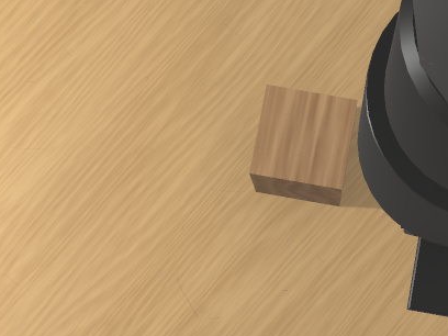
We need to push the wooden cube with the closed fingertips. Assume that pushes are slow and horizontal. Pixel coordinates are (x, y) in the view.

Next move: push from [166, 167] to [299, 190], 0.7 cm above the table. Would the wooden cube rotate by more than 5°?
Yes.
